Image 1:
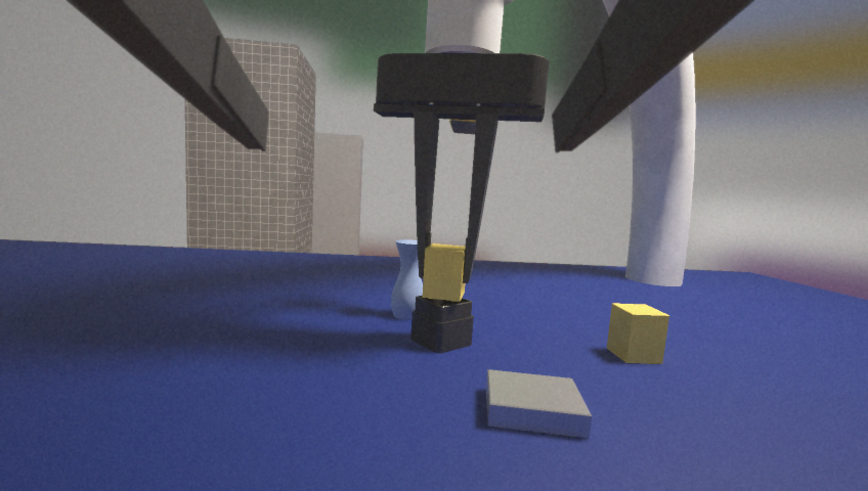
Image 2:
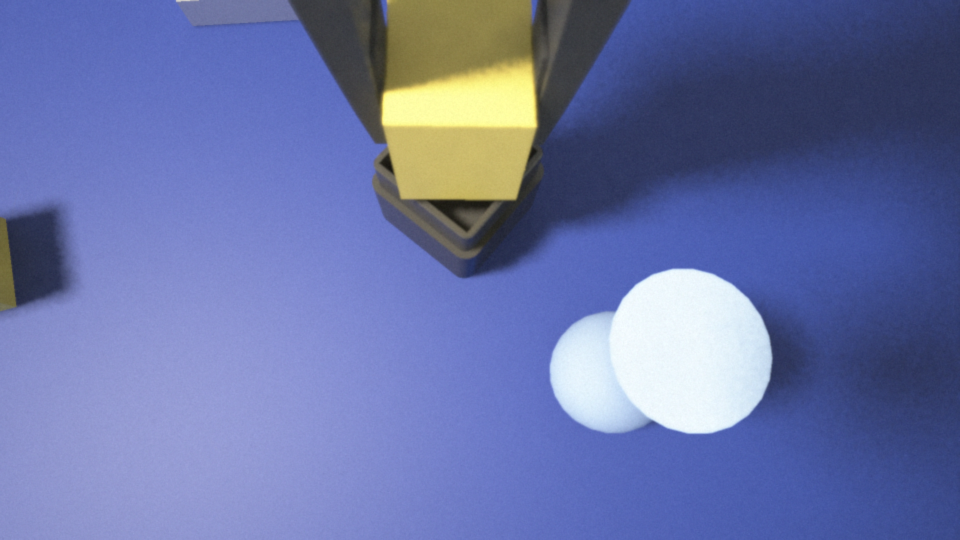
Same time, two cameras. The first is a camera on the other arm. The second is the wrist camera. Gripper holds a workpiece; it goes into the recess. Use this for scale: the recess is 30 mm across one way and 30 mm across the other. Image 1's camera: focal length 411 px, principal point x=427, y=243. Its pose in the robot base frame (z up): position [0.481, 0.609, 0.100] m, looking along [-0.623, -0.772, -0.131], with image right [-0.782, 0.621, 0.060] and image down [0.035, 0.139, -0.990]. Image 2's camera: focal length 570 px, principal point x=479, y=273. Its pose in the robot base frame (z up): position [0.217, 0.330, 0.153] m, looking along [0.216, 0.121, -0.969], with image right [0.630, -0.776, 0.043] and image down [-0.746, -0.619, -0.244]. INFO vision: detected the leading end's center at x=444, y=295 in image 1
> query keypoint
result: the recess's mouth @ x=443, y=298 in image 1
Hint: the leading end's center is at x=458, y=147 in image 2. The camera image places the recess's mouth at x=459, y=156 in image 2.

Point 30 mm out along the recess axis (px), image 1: x=446, y=261
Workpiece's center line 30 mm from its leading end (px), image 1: x=446, y=258
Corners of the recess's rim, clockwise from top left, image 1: x=417, y=296, x=445, y=292, x=470, y=301, x=441, y=306
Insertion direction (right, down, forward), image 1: [-0.06, 0.99, 0.13]
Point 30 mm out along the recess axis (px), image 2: x=460, y=95
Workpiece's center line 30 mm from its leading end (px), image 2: x=459, y=81
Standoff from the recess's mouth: 3.1 mm
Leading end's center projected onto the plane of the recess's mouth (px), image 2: x=458, y=153
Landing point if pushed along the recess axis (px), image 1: x=443, y=299
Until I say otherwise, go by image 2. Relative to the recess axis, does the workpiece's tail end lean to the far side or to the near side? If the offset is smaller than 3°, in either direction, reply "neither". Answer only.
neither
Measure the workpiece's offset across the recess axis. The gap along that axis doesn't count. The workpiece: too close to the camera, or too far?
Too far
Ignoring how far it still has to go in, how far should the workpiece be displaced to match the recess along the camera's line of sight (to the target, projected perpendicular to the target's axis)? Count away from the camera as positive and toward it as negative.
-1.1 mm
